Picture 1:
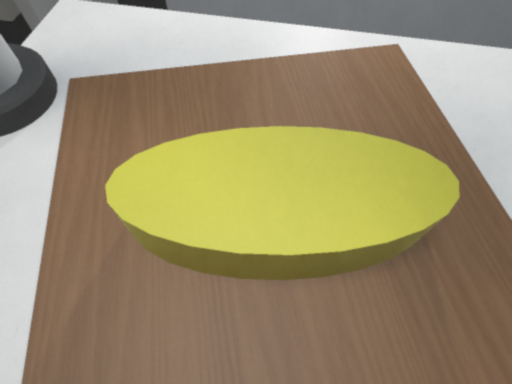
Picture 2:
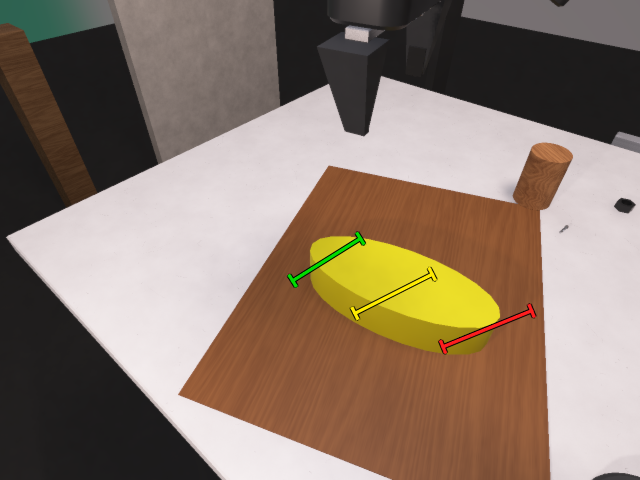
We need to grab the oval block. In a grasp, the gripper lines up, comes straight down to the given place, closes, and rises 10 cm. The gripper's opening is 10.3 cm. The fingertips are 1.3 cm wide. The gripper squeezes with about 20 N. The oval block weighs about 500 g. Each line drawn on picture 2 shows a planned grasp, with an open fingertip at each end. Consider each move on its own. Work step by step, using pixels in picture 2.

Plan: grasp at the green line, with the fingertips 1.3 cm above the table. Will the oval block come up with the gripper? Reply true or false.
Open fingertips: (292, 280) and (360, 238)
Way in: clear.
The fingers overlap it by 3.0 cm from their tips.
They meet a corner or a slope.
That's too steep for friction to hold.
Answer: false

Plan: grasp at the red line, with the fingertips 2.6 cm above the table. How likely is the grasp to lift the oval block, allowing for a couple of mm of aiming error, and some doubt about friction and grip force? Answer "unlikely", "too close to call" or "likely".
Open fingertips: (443, 346) and (531, 310)
Way in: clear.
The fingers overlap it by 1.8 cm from their tips.
They meet a corner or a slope.
That's too steep for friction to hold.
Answer: unlikely
